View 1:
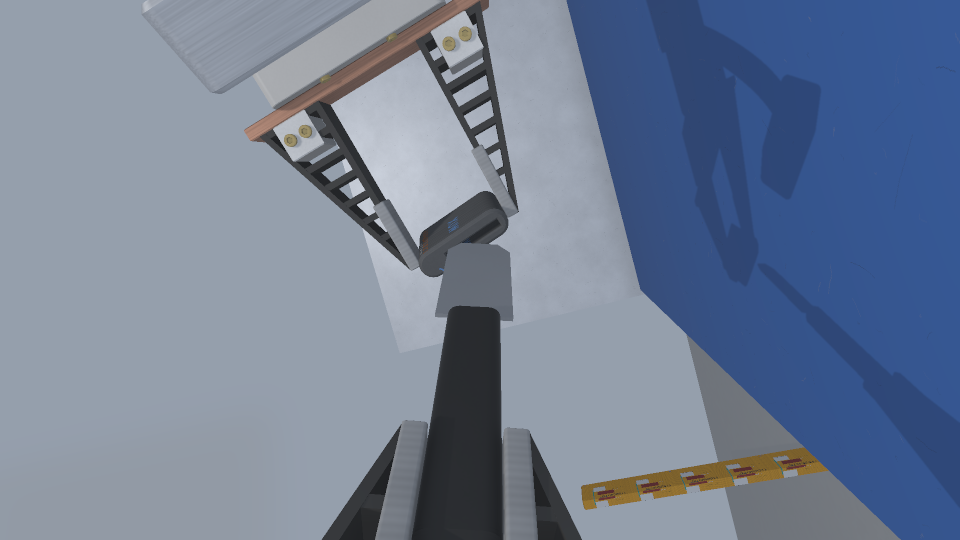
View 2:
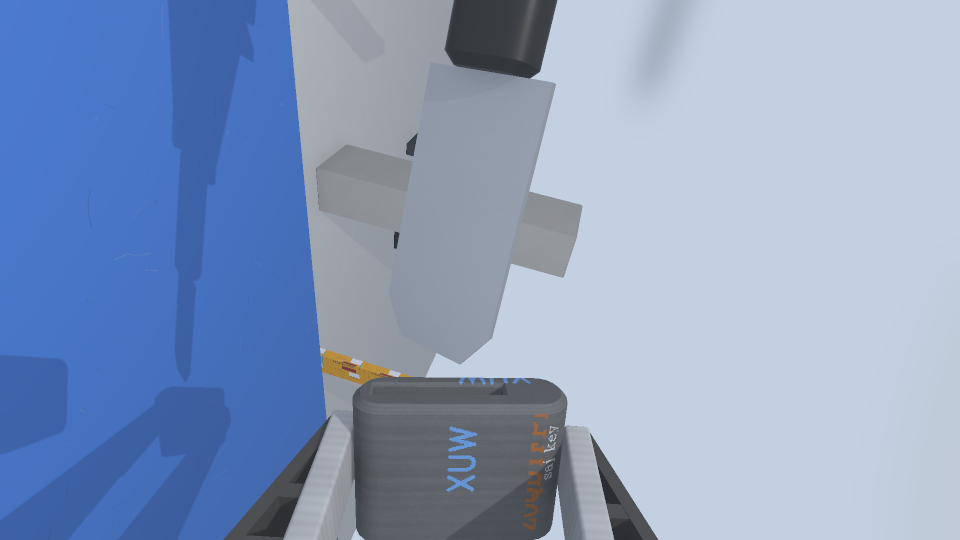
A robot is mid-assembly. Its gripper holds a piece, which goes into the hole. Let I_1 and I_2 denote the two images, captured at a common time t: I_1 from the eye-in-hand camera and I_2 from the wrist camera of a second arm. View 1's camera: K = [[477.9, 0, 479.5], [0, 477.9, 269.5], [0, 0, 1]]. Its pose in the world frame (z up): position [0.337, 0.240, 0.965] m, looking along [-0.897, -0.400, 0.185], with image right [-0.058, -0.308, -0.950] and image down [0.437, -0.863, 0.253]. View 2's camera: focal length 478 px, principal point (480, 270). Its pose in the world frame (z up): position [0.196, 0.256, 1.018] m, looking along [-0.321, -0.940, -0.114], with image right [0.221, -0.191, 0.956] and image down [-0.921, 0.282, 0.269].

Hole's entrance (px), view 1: (473, 239)
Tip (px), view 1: (479, 244)
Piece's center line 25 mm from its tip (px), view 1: (477, 272)
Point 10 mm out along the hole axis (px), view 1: (475, 247)
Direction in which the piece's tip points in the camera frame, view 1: [0.03, -0.48, 0.88]
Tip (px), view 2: (430, 348)
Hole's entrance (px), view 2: (438, 388)
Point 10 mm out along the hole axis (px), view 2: (440, 347)
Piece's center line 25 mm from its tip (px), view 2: (454, 237)
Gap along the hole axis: 9.6 mm
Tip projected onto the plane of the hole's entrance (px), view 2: (429, 388)
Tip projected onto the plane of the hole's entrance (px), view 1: (477, 237)
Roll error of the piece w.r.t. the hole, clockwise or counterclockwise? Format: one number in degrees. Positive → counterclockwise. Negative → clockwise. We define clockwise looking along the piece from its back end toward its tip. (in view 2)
-36
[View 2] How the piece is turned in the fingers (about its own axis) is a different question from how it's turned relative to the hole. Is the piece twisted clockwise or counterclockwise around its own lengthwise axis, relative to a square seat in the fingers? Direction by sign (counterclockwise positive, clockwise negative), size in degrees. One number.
1
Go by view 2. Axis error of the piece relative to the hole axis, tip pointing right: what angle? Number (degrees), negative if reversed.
-10
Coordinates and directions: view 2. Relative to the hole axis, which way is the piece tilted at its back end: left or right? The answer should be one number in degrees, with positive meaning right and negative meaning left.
10
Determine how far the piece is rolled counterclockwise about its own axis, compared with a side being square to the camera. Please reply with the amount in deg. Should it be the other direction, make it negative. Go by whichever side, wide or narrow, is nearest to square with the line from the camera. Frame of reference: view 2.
-32
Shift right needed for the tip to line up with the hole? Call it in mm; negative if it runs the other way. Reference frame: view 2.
2.1
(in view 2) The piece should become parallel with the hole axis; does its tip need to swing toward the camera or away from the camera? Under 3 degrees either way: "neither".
neither
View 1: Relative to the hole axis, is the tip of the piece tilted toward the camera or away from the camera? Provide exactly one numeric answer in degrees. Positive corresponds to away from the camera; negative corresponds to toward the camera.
-4
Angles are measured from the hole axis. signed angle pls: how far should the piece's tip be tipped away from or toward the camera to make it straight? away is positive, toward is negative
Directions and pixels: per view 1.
+4°
